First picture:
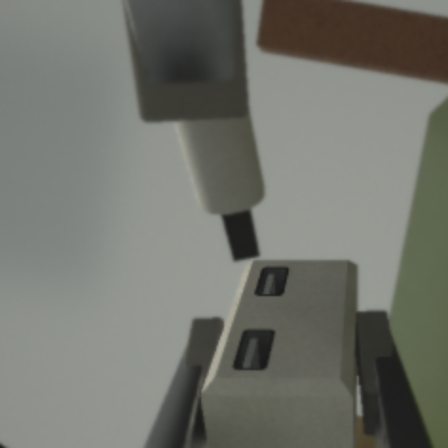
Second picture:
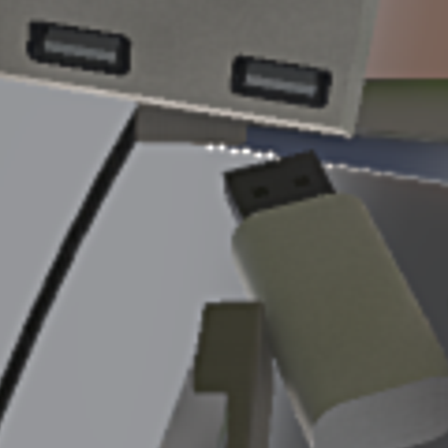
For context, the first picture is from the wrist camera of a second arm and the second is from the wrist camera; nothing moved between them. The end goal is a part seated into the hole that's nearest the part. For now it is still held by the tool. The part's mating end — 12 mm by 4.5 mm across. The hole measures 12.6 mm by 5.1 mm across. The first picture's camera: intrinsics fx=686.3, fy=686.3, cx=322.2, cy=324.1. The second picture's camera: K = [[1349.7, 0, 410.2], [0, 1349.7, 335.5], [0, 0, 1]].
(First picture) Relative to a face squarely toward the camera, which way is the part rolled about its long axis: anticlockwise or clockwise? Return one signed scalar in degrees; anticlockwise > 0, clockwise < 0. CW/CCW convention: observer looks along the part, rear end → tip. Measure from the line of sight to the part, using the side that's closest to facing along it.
-2
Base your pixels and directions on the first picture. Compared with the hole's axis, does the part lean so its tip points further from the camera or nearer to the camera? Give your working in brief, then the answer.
If it were straight, the part would be seen about 67° from end-on
It's seen about 47° from end-on
Its rear end leans 67 - 47 = 20° nearer to the camera, so its tip points further from the camera
So: further
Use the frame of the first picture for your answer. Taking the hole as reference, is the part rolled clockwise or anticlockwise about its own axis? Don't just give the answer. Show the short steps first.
Across its tip, its midline runs from (229, 238) to (255, 232)
Matched to the hole, that would run from (229, 236) to (255, 235)
So it's rolled about 13° anticlockwise
So: anticlockwise
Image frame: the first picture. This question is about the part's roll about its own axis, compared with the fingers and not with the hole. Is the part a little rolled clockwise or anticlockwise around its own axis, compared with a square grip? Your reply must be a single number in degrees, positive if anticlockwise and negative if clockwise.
-1
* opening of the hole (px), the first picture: (254, 349)
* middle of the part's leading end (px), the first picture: (242, 235)
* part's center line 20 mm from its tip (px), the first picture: (218, 137)
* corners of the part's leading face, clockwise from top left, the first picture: (225, 214), (251, 209), (260, 257), (233, 263)
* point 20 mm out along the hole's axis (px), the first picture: (245, 251)
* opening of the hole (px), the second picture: (280, 82)
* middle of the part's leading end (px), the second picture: (269, 173)
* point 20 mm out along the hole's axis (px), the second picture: (271, 159)
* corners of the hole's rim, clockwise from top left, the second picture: (237, 58), (328, 73), (323, 105), (233, 90)
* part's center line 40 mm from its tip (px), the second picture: (377, 398)
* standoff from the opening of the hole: 22.9 mm
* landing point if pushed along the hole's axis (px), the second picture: (280, 83)
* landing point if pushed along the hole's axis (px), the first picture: (253, 348)
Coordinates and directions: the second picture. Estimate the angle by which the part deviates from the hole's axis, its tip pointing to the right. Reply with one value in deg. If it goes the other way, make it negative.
-21
